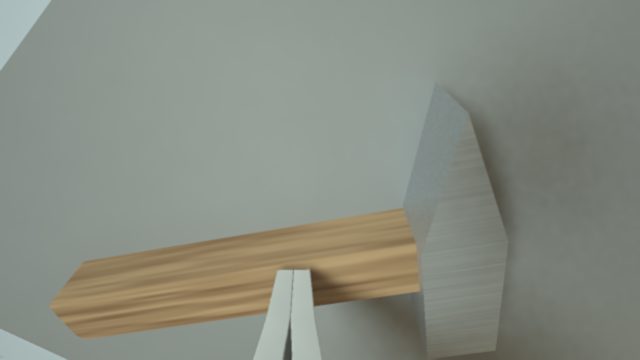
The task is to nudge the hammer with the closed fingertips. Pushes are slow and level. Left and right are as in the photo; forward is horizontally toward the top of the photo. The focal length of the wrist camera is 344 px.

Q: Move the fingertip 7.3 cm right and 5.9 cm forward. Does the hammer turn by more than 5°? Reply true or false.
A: true
